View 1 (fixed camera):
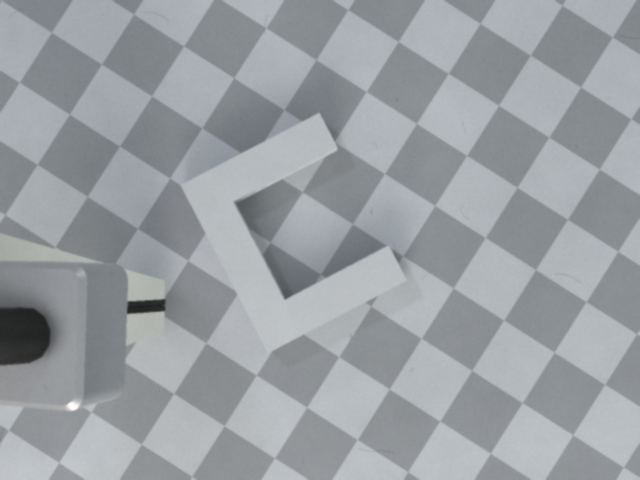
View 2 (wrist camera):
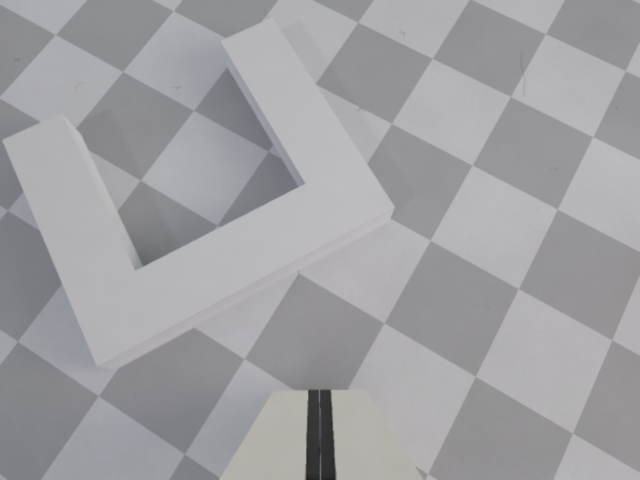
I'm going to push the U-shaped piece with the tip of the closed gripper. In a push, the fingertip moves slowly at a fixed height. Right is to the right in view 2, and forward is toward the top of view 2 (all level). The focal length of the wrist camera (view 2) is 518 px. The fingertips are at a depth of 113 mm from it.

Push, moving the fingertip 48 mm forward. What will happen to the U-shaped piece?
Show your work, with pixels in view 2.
The push goes from [319, 421] to [321, 212].
In view 2, it goes mostly up.
The center of mass is at [209, 201].
The push's line passes right of the center of mass.
Pushing up, right of the center of mass, turns it counterclockwise.
Answer: It slides, and turns counterclockwise by about 20° (seen from above).
